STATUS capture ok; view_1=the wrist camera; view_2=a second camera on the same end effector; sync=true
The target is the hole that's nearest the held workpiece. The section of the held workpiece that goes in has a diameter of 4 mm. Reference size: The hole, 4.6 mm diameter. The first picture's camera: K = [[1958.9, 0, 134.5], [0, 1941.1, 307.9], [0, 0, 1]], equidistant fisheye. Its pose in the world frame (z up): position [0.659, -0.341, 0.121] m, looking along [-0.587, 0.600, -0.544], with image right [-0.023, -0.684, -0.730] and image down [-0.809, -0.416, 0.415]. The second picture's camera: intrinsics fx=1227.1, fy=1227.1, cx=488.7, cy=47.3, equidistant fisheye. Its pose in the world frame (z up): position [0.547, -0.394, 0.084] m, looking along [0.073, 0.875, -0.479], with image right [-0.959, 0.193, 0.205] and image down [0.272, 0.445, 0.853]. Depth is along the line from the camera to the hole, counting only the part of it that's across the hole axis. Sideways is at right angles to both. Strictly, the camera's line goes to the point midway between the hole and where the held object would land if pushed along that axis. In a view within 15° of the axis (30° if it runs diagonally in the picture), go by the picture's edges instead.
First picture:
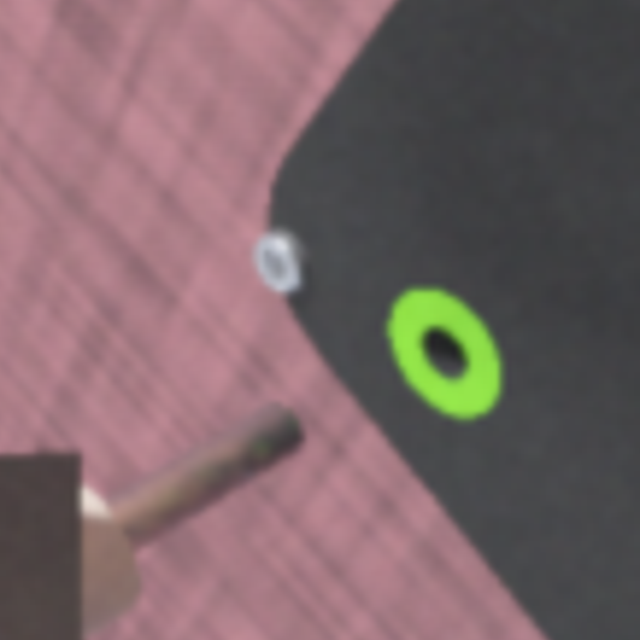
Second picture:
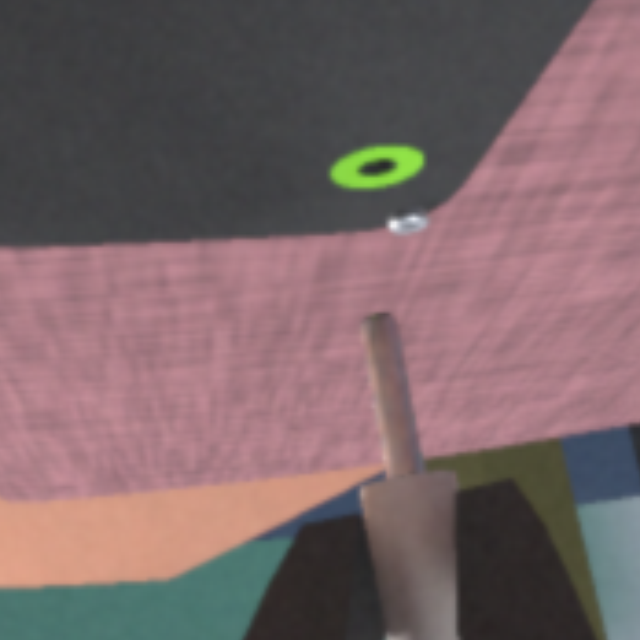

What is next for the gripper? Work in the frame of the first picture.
Shift the held workpiece 1.9 mm toward the bottom of the picture and 2.3 mm away from the viewer. Then slide it straight in.
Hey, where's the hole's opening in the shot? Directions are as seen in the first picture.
(444, 353)
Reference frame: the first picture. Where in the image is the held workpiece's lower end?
(288, 423)
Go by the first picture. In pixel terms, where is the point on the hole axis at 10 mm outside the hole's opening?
(354, 413)
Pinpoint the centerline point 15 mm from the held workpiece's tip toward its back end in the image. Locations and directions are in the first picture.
(123, 524)
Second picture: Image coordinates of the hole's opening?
(377, 167)
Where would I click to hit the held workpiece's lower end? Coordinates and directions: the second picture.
(377, 317)
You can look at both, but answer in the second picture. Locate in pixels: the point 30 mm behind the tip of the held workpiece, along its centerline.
(429, 596)
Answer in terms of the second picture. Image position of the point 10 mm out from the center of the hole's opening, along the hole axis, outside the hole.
(393, 250)
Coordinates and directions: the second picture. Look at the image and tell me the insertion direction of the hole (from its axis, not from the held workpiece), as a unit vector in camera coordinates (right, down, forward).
[-0.21, -0.85, 0.48]
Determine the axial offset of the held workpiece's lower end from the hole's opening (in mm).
16.8 mm
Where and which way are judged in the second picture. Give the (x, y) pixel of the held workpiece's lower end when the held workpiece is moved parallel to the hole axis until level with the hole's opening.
(352, 174)
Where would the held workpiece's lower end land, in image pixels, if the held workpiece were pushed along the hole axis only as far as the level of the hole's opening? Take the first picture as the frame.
(447, 320)
